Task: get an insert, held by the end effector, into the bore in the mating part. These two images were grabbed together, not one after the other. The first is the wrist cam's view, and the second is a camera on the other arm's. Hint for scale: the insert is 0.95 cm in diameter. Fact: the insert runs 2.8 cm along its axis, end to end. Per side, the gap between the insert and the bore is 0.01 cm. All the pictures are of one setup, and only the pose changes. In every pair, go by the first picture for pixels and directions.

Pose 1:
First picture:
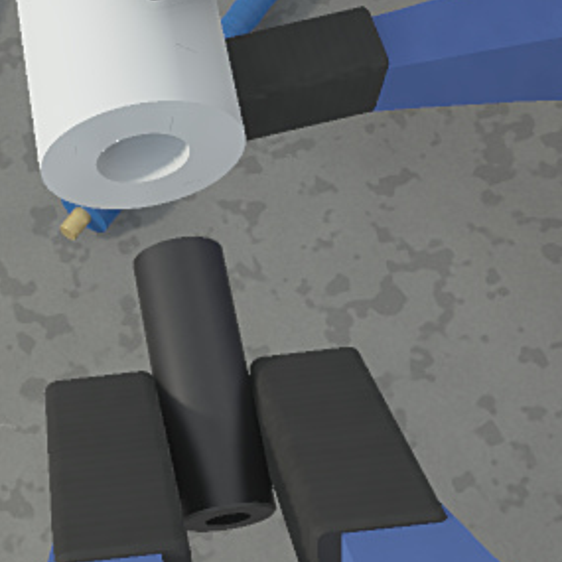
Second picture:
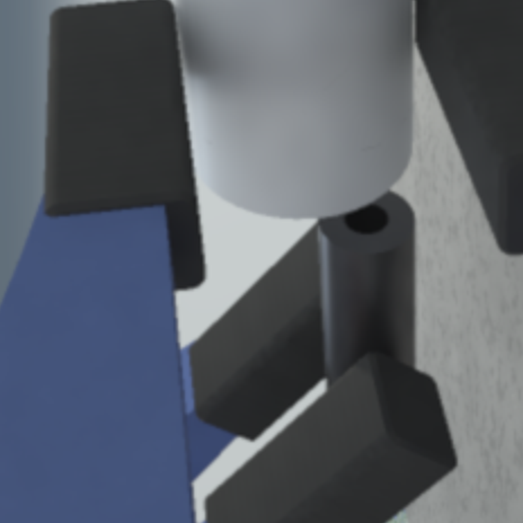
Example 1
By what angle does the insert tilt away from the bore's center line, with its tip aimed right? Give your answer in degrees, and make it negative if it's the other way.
-1

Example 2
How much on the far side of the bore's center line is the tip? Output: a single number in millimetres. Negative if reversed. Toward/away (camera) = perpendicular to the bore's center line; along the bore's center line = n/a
6

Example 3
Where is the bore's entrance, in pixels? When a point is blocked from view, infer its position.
(142,158)

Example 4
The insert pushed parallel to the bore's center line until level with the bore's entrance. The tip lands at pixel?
(163,183)

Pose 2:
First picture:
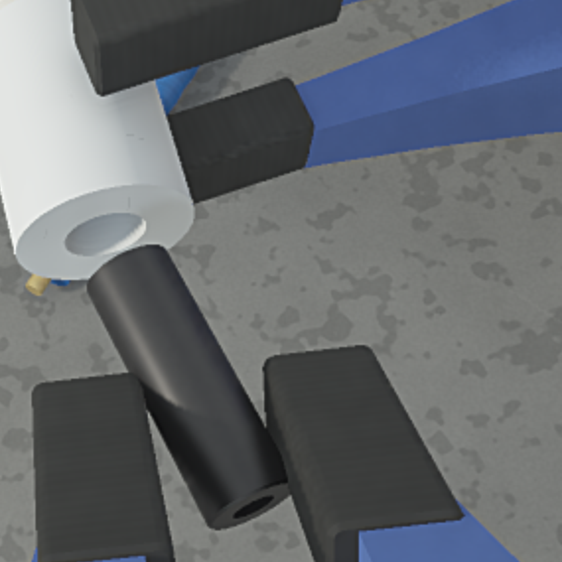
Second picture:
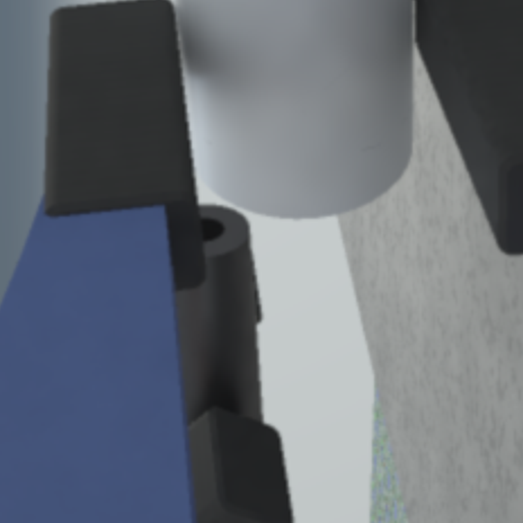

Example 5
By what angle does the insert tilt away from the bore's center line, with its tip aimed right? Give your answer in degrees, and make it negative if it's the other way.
-12

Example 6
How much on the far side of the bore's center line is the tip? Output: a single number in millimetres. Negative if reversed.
-10

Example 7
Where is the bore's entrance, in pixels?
(105,235)

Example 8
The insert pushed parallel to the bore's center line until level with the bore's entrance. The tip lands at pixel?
(104,190)

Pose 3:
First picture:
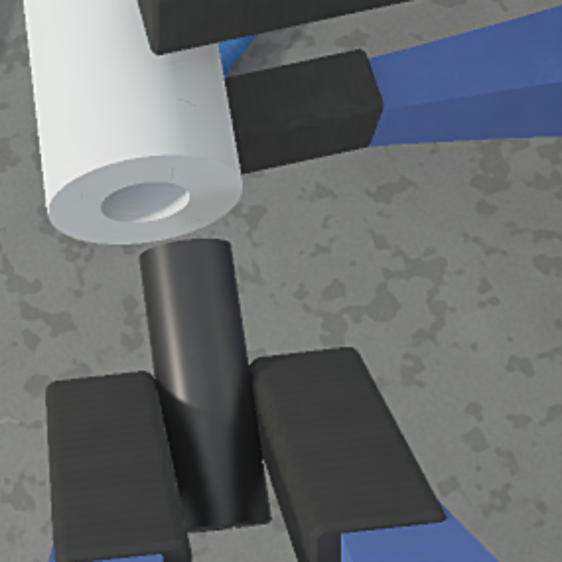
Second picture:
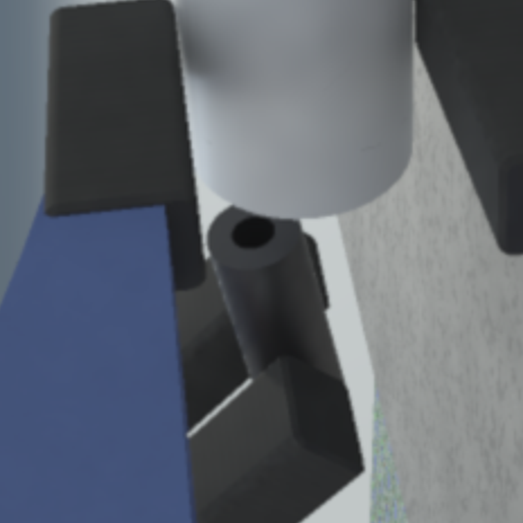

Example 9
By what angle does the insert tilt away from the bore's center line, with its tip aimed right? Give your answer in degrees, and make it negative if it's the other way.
1

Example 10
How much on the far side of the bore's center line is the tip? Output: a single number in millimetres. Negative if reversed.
-5

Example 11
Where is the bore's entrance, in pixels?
(144,202)

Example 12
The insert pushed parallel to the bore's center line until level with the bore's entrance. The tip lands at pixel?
(173,177)

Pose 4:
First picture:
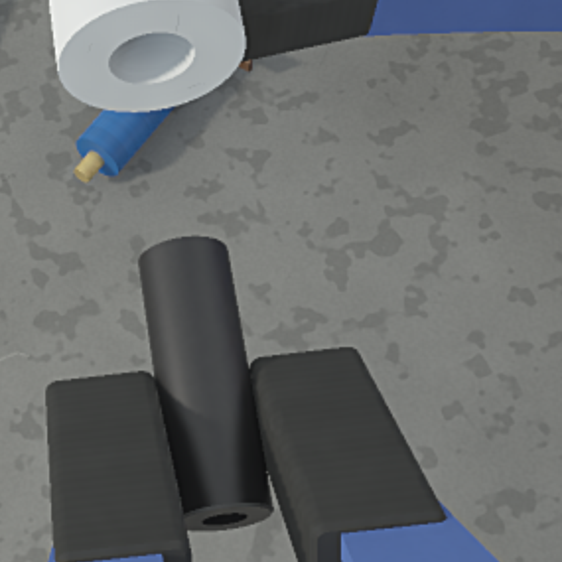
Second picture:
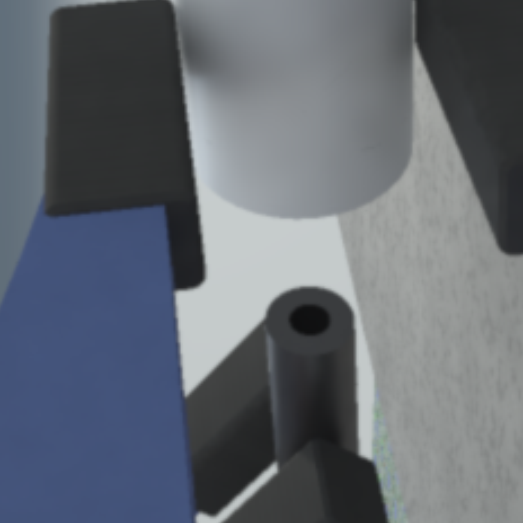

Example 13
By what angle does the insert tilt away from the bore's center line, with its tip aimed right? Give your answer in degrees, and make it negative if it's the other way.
0

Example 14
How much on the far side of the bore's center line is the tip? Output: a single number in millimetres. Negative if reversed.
0

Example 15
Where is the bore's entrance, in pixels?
(151,59)

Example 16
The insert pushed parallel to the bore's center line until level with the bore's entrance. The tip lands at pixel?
(151,59)

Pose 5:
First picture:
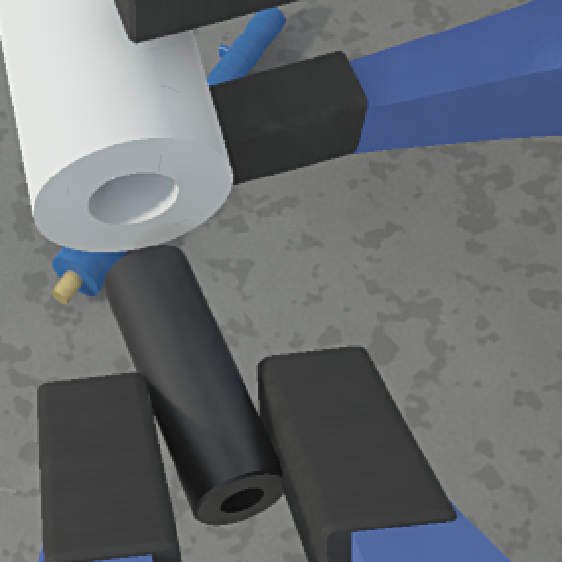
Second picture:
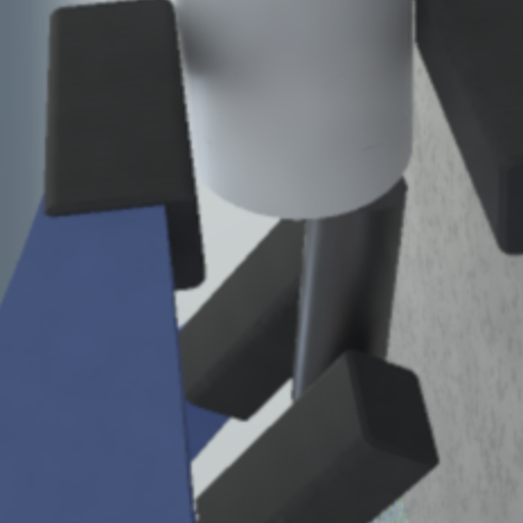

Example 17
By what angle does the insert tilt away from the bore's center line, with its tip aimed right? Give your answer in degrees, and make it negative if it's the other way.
-8

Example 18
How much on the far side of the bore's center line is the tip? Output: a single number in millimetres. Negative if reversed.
6

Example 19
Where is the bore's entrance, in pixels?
(132,199)

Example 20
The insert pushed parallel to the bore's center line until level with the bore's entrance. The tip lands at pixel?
(134,226)

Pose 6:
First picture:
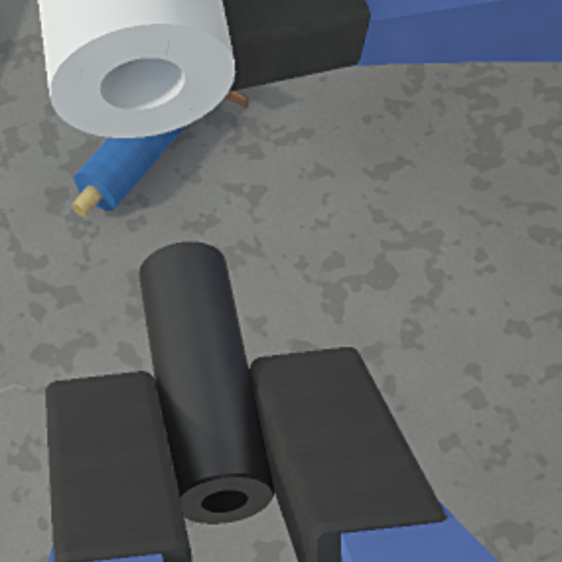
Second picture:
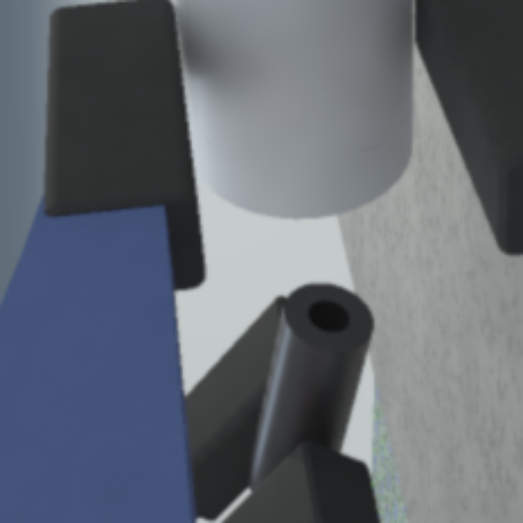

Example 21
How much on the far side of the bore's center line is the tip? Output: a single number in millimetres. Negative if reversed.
2

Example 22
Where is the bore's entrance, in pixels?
(142,84)

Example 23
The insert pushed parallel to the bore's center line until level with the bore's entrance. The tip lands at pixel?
(153,92)
